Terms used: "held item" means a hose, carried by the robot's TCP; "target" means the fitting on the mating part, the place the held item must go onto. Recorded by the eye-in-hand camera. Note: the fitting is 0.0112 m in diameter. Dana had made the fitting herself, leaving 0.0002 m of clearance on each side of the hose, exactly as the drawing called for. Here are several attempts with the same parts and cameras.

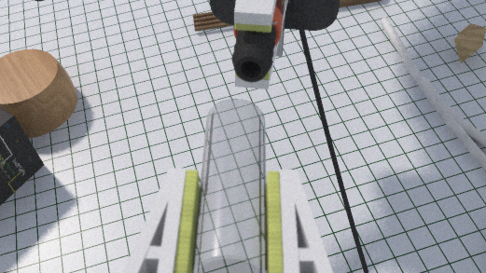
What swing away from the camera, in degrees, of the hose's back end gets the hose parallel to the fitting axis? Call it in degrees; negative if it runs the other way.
4

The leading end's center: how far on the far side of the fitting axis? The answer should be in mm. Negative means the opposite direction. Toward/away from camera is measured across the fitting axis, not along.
-3.1

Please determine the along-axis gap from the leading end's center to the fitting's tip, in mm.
23.7

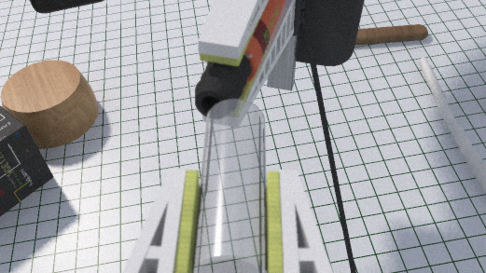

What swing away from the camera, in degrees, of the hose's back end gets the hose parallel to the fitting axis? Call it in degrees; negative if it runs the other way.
5

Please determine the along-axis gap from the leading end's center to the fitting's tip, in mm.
3.7
